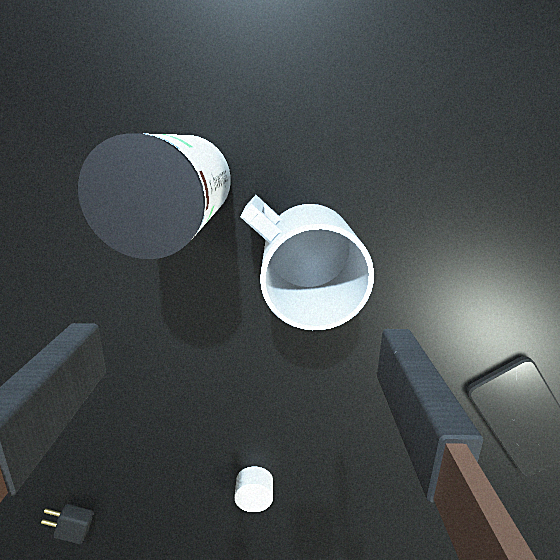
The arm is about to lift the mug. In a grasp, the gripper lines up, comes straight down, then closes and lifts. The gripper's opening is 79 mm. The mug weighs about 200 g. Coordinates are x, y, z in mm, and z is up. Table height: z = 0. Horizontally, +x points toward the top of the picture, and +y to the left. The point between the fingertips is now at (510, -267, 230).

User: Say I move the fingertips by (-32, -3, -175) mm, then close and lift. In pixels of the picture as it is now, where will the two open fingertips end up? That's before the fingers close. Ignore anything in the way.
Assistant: (217, 264) and (322, 266)

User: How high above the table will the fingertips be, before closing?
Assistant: 56 mm

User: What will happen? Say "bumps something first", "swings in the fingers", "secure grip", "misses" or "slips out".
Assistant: secure grip

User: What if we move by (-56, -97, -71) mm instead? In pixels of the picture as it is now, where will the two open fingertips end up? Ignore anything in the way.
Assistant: (370, 370) and (523, 373)

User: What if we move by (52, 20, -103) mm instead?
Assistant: (136, 146) and (297, 150)

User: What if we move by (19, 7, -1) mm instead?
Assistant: (69, 284) and (360, 289)

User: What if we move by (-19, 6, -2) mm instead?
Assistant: (95, 400) and (351, 404)

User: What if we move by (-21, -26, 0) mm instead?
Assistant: (200, 410) and (457, 414)

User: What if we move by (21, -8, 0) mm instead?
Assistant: (119, 280) and (415, 285)

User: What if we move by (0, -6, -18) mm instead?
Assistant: (145, 320) and (384, 324)

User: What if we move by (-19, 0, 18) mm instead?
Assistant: (82, 450) and (387, 454)
